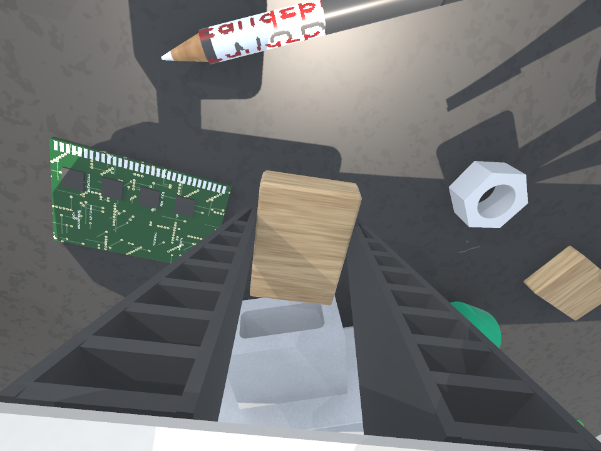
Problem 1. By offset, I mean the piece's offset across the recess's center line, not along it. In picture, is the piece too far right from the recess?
Yes
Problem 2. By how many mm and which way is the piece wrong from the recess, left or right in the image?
5.3 mm right
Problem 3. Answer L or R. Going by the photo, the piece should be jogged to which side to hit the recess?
L
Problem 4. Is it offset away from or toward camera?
Toward
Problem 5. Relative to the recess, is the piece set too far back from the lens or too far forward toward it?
Too far forward toward the lens, 1.6 mm.
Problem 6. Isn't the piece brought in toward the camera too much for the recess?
Yes
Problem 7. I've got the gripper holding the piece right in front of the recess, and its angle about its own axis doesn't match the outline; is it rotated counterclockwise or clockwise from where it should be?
It's rotated 6° clockwise from where it should be.
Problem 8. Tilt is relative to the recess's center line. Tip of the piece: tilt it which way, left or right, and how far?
14° to the right
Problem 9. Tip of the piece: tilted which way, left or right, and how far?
14° to the left
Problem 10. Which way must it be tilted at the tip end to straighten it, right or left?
right
